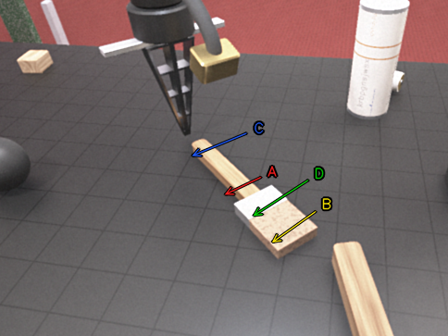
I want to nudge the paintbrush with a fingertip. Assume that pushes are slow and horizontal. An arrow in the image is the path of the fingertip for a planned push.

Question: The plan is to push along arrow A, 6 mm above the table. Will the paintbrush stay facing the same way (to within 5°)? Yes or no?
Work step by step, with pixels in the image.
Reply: The push goes from [260, 177] to [225, 194].
In the image, it goes mostly left.
The center of mass is at [251, 196].
The push's line passes above the center of mass.
Pushing left, above the center of mass, turns it counterclockwise.
Answer: No
